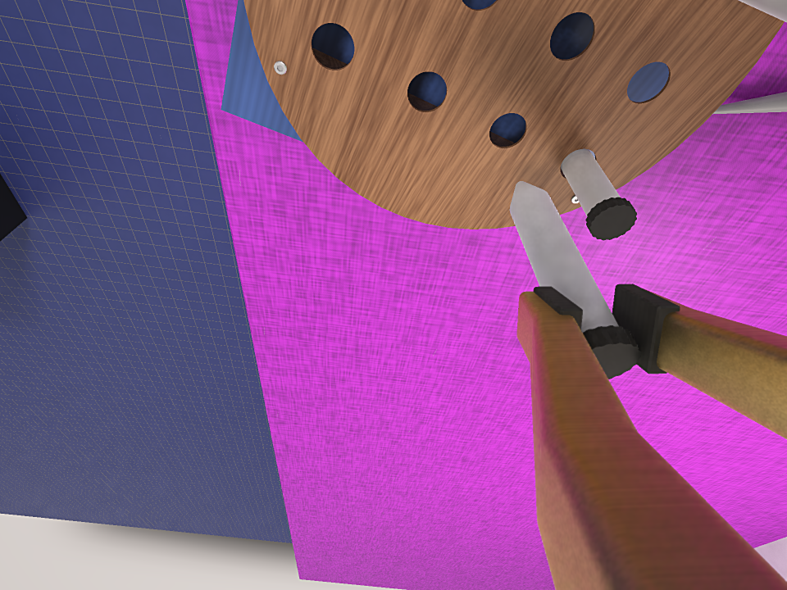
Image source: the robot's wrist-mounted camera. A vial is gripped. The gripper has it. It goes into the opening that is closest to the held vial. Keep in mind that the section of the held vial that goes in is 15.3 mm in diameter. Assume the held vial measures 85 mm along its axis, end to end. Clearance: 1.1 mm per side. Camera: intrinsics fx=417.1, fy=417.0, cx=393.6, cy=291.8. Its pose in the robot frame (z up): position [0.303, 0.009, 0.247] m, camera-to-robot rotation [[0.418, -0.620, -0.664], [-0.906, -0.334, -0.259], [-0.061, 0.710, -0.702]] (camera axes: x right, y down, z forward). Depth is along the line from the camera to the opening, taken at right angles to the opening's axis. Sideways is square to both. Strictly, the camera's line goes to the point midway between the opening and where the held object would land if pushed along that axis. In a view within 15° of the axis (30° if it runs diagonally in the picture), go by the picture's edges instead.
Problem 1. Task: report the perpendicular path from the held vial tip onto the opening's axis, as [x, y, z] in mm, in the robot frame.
[2.6, -2.8, -0.3]

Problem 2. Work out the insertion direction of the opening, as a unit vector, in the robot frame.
[0.00, 0.09, -1.00]

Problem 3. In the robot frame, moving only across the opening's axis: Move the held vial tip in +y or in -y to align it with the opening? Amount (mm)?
3 mm -y

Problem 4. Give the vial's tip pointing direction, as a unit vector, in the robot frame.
[-0.02, 0.12, -0.99]

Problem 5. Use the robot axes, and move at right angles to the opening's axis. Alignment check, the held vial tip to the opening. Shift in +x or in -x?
+x

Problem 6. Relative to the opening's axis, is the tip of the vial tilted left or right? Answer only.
Left

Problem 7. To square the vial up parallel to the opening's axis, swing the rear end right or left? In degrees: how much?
2° left

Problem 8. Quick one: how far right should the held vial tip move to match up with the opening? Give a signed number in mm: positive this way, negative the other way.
4

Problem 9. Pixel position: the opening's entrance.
(507, 131)

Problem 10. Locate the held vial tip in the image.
(520, 185)

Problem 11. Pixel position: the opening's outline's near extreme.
(501, 115)

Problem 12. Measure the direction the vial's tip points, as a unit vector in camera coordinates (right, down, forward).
[-0.06, -0.74, 0.67]

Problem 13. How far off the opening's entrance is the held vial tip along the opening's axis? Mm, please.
43 mm

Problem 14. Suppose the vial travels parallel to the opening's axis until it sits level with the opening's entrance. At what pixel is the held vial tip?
(499, 133)

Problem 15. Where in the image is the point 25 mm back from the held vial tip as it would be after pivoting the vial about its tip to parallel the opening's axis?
(535, 223)

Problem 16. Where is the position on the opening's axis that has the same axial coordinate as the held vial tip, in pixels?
(529, 182)

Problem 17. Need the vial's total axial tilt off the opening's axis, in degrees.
2
